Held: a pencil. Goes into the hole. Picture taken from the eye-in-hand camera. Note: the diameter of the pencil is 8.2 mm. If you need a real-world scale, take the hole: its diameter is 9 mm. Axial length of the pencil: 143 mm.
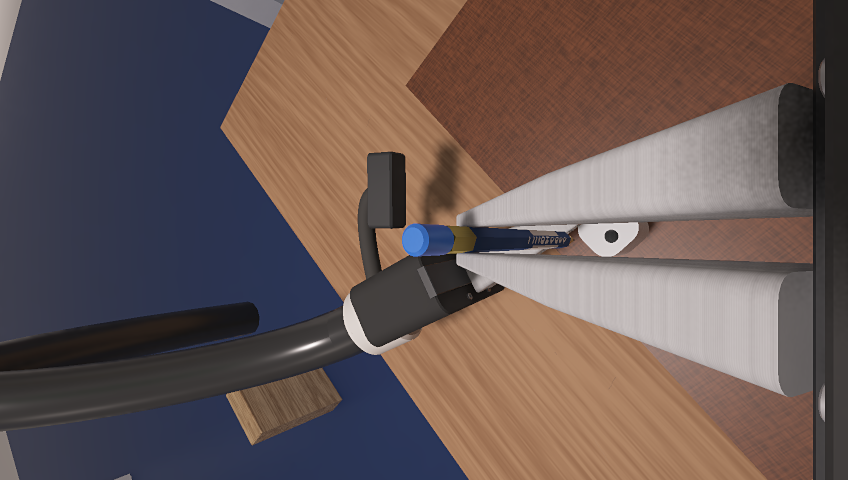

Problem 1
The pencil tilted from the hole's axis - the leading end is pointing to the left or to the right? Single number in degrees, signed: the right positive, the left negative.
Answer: 0
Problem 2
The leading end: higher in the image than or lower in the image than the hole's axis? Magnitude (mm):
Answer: Lower, 2.5 mm
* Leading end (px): (573,240)
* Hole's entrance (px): (611,236)
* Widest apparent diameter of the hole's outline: 14 px
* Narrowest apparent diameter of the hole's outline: 13 px
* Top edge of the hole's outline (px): (611,229)
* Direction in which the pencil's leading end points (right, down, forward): [0.55, 0.00, 0.84]
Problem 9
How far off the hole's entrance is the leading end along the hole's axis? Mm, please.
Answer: Hard to tell from nearly end-on: probably 60 to 95 mm. A look from the side would settle it.
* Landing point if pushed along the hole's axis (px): (610,240)
